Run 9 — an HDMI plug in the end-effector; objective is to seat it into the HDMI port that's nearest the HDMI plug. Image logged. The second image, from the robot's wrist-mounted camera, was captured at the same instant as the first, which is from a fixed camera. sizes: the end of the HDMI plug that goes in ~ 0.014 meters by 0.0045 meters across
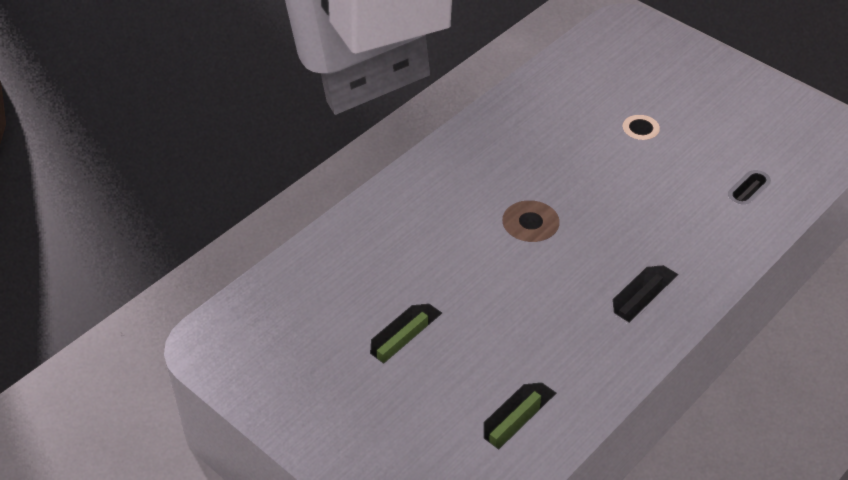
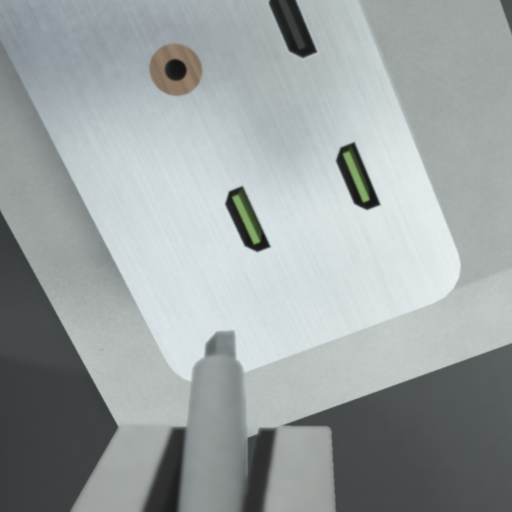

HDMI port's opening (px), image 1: (402, 330)
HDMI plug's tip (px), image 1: (376, 85)
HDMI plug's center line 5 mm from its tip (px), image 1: (371, 59)
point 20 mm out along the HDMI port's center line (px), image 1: (400, 250)
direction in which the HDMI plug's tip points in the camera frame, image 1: [0.08, 0.58, 0.81]
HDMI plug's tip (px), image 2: (222, 368)
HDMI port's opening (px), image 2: (245, 221)
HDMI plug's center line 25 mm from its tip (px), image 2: (216, 483)
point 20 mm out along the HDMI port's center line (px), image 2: (236, 257)
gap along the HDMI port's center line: 55.9 mm
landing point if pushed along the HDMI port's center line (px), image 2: (252, 237)
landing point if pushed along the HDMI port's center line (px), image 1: (386, 343)

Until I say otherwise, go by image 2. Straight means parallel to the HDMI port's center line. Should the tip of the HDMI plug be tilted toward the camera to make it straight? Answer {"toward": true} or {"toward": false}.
{"toward": false}

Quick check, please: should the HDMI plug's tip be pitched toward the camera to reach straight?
No

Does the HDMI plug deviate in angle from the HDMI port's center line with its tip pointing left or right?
left

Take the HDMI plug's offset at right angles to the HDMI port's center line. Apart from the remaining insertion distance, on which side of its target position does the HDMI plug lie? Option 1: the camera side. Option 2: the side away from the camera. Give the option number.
2

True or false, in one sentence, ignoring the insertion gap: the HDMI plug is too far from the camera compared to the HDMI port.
True, it is too far from the camera.

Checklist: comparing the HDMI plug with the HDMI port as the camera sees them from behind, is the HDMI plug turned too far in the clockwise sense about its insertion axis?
Yes

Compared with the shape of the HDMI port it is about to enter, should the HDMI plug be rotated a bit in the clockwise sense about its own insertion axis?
No

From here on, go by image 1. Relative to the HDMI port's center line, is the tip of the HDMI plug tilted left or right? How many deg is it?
right, 5°

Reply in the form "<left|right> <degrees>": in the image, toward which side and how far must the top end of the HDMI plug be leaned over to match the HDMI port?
right 5

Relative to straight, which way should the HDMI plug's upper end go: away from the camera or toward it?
Its upper end should go away from the camera.

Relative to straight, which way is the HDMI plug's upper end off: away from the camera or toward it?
Its upper end is off toward the camera.
